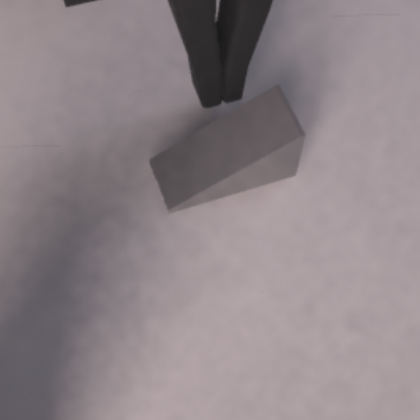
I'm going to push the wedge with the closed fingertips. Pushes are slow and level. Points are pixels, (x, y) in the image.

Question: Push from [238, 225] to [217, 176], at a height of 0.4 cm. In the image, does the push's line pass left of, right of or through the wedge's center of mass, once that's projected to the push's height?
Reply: Left of it

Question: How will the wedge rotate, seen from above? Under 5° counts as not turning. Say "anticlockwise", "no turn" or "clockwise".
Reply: clockwise
